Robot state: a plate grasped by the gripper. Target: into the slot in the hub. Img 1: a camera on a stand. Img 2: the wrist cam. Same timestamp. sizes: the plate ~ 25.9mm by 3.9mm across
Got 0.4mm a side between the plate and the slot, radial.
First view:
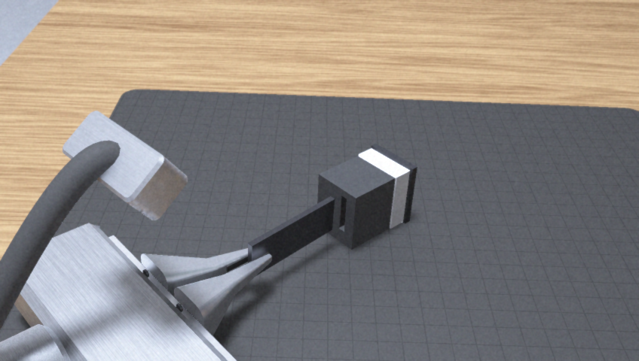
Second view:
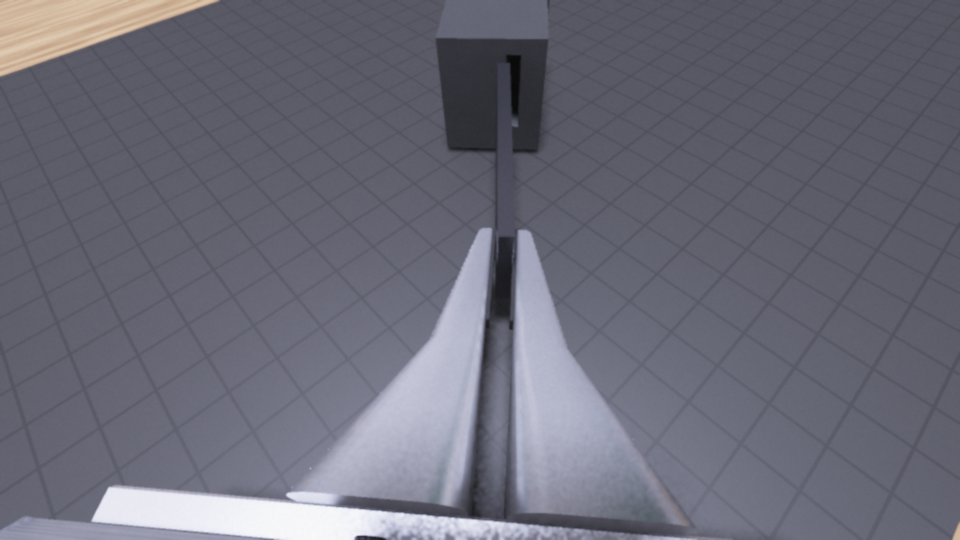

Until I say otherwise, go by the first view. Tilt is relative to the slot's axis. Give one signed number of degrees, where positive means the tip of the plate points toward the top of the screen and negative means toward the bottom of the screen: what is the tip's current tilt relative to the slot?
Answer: 3

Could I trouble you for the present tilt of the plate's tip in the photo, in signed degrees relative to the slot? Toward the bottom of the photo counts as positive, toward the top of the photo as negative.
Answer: -3°

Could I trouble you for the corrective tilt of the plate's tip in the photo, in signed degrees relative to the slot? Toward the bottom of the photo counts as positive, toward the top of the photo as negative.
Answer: +3°

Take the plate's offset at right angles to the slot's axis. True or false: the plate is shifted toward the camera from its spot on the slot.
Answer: False

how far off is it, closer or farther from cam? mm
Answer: farther, 1 mm

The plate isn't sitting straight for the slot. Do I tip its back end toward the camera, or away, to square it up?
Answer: Away

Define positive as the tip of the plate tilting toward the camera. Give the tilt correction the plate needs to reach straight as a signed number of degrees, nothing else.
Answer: 2

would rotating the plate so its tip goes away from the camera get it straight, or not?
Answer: no

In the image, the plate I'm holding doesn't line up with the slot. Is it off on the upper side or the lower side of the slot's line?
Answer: upper
